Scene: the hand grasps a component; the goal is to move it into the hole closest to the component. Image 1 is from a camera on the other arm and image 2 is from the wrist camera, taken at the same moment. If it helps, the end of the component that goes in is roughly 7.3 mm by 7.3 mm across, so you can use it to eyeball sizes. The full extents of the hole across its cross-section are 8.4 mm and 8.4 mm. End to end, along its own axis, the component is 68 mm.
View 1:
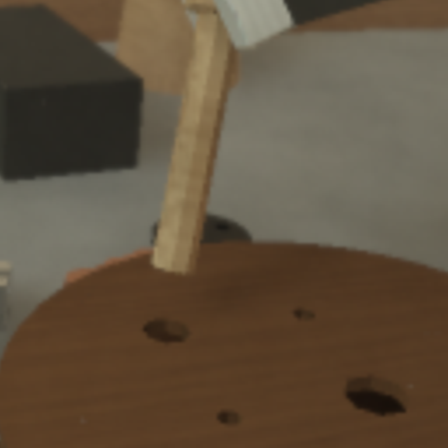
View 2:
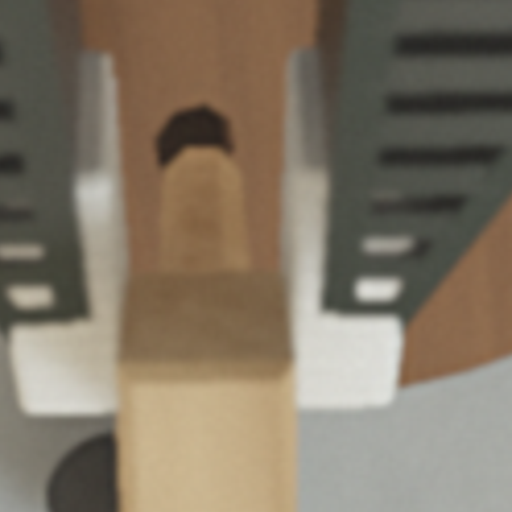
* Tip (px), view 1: x=172, y=269
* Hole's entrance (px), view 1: x=166, y=330
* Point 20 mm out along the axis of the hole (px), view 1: x=176, y=232
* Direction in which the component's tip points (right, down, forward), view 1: [-0.17, 0.96, 0.20]
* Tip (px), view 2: x=202, y=185
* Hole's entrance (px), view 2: x=194, y=144
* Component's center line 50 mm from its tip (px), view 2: x=206, y=356
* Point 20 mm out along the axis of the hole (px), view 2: x=258, y=225
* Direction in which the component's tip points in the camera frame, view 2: [-0.04, -0.34, 0.94]
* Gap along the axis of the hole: 11 mm
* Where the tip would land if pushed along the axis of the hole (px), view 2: x=169, y=141
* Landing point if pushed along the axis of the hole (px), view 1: x=166, y=323
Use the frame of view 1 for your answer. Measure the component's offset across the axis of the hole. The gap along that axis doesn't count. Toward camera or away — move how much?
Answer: 3 mm toward the camera.
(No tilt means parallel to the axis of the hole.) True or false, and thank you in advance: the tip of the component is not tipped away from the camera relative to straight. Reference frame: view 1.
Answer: True
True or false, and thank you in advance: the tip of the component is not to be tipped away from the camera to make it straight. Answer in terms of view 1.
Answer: False
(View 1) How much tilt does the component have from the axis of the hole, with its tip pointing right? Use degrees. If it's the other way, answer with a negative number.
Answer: -5
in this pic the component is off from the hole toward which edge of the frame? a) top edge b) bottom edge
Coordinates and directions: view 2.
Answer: a
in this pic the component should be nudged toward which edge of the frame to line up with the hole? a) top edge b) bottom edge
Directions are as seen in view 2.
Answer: b
